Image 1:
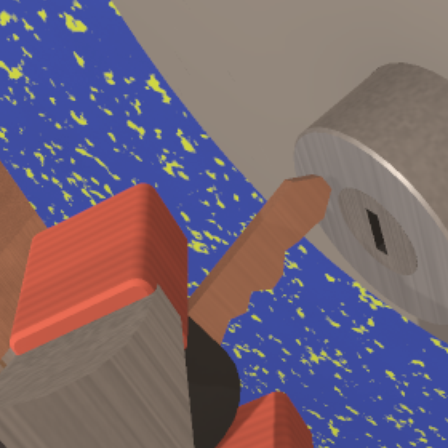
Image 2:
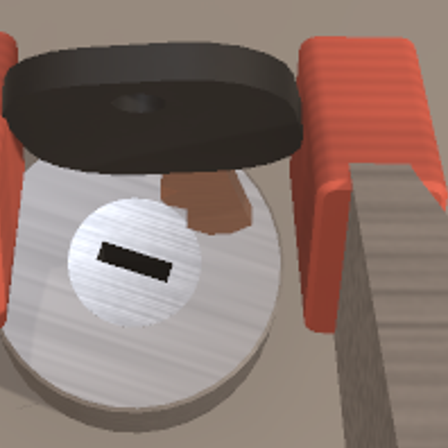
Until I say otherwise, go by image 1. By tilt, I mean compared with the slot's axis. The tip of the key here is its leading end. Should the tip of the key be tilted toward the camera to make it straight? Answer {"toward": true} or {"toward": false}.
{"toward": false}
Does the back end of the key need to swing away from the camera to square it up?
No
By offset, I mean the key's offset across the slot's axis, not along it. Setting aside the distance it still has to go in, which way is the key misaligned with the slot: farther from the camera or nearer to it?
Nearer
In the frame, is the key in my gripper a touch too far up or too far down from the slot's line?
up
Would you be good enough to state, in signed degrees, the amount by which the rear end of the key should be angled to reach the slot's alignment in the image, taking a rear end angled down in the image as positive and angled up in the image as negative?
-10°
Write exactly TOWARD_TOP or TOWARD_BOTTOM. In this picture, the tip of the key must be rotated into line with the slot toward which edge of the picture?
TOWARD_BOTTOM
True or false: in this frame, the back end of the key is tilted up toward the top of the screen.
False
